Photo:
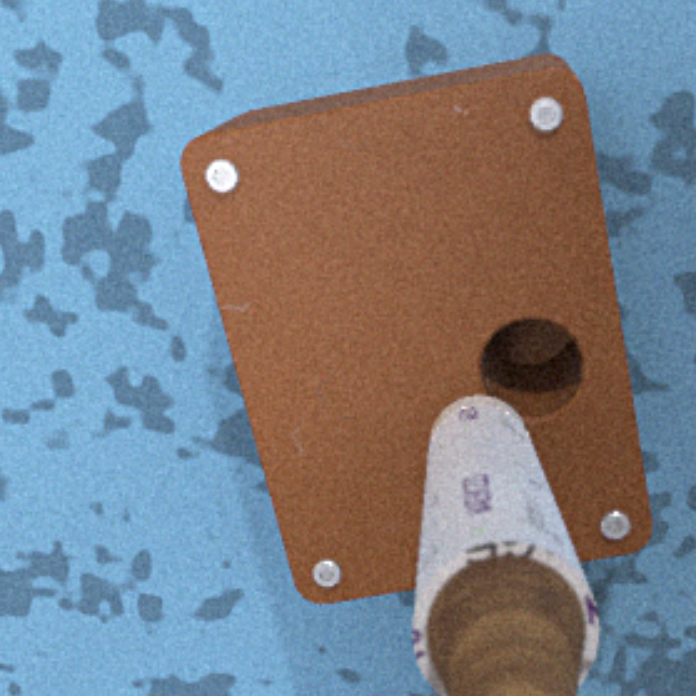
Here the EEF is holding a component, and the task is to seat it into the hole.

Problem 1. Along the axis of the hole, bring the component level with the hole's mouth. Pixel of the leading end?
x=479, y=440

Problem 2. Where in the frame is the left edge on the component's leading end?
x=436, y=443

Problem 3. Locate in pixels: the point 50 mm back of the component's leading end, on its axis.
x=490, y=524

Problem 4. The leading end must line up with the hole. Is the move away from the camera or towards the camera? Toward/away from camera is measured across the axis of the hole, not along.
towards

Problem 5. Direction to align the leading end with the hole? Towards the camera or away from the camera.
towards

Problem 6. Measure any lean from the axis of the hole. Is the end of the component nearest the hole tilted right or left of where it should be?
left

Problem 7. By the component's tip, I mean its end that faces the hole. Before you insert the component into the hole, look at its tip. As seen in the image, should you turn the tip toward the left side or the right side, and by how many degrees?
The right side, 3 degrees

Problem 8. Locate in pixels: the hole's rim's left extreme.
x=480, y=369

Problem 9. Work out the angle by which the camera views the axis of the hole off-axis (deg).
17 degrees

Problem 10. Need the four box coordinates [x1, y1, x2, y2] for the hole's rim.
[480, 320, 583, 419]

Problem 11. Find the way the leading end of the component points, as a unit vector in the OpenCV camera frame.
[-0.05, -0.17, 0.98]

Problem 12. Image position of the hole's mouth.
x=531, y=370

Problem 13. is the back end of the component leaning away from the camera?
no

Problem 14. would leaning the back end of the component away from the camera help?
yes

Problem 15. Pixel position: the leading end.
x=478, y=443

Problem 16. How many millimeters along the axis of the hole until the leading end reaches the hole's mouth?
1.3 mm
